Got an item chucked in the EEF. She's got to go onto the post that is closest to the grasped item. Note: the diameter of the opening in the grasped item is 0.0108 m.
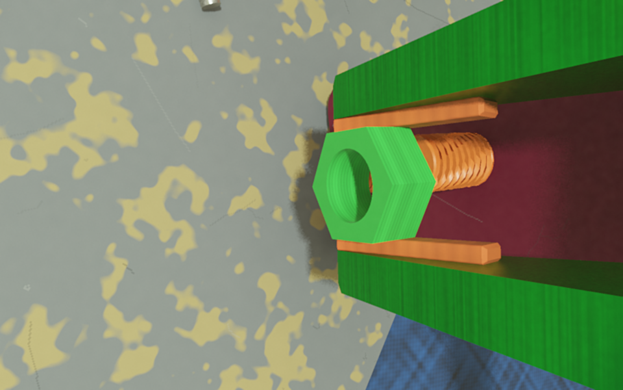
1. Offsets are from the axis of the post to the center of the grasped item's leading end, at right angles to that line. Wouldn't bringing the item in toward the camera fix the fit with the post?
No
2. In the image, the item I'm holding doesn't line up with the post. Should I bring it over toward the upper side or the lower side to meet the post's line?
upper
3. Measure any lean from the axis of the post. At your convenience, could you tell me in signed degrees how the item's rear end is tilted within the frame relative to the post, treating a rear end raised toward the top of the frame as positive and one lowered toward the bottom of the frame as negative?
+2°
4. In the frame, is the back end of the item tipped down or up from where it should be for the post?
up
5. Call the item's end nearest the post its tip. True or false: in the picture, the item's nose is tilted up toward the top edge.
False
